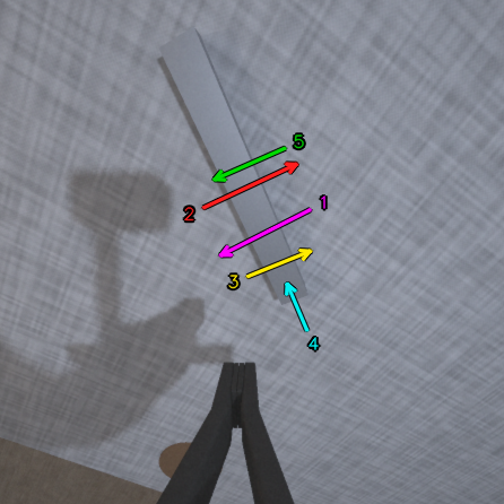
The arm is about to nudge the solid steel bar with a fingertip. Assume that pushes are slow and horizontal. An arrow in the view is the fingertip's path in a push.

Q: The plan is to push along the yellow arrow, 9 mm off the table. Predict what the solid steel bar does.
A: It slides, and turns counterclockwise by about 25° (seen from above).
